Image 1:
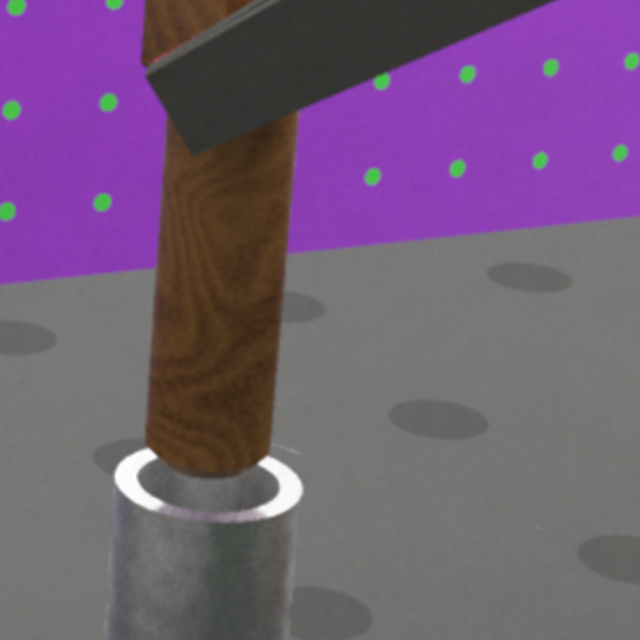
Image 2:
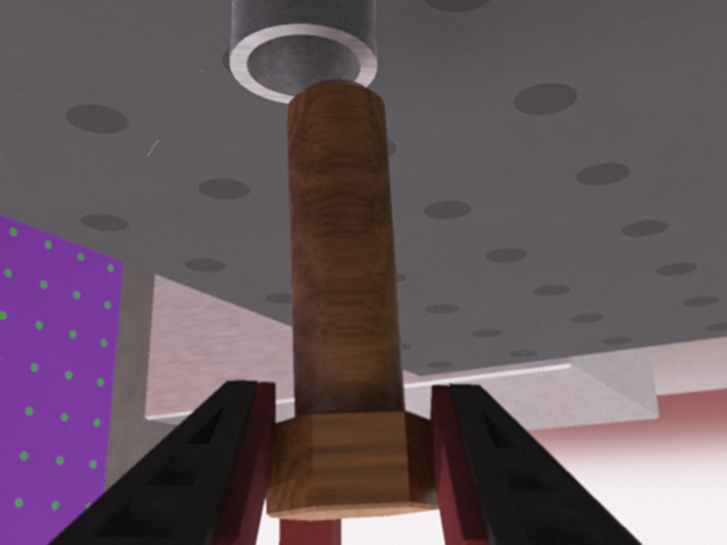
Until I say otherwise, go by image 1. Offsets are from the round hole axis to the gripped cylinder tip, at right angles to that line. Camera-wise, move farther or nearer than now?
Farther

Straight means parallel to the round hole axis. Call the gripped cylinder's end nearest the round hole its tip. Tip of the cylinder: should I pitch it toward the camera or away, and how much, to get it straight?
Toward, 2°

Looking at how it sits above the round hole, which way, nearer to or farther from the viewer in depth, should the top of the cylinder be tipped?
Away from the viewer

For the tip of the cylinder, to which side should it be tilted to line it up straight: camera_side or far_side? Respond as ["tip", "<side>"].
["tip", "camera_side"]
